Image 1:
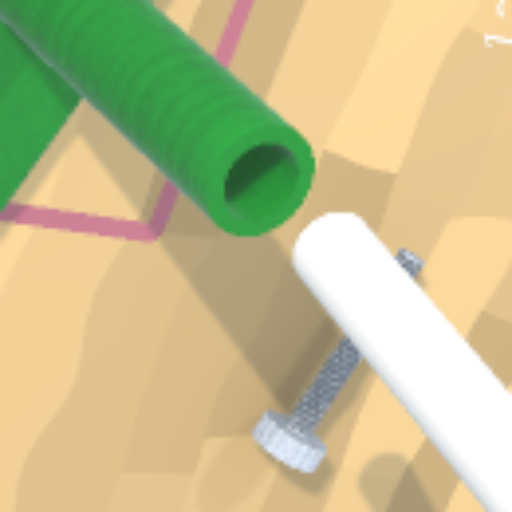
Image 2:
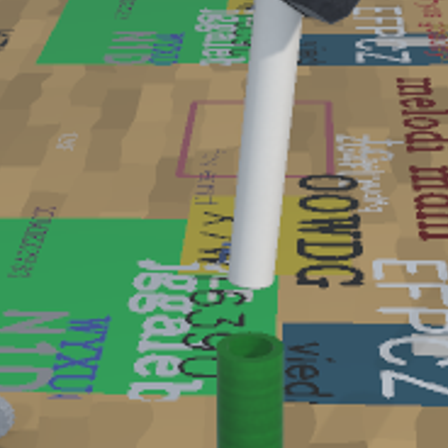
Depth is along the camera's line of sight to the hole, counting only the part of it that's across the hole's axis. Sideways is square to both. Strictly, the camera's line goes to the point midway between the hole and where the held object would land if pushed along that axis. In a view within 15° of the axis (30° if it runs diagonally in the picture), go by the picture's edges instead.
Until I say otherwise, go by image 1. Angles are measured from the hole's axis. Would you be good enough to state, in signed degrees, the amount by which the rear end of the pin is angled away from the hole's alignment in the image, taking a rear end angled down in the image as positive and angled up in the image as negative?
+5°
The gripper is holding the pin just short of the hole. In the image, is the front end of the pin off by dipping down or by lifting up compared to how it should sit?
up
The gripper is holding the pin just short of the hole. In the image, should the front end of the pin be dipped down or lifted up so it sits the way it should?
down
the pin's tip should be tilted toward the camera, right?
yes
